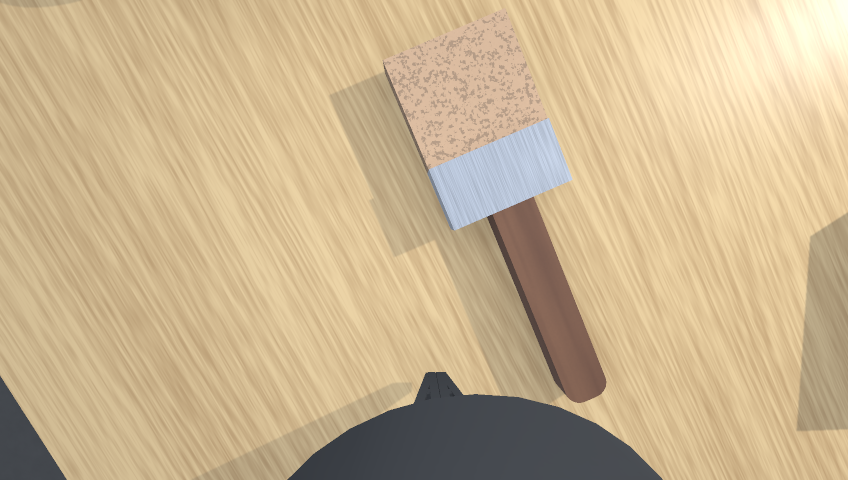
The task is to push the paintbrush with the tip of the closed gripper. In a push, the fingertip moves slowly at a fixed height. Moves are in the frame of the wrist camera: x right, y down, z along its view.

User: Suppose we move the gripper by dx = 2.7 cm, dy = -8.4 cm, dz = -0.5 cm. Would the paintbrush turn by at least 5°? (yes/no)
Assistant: no
